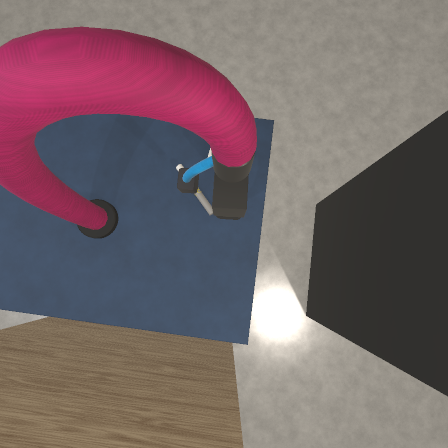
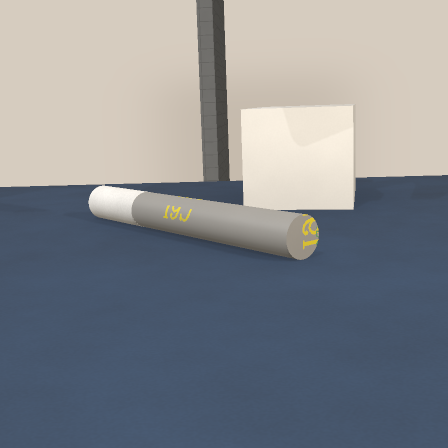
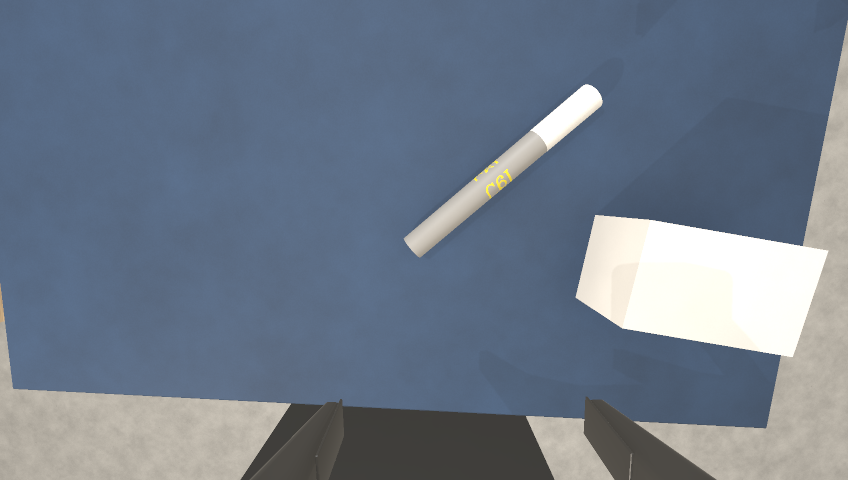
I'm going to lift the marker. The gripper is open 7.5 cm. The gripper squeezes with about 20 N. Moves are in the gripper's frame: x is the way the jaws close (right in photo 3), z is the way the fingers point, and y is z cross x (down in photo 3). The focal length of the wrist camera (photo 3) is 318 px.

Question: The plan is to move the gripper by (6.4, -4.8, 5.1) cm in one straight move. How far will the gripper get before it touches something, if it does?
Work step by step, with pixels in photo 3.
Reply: Path of the gripper's tip: (463, 416) to (592, 240)
Height above the table: 11.5 cm to 6.4 cm
Nothing is in the way.
Answer: All the way
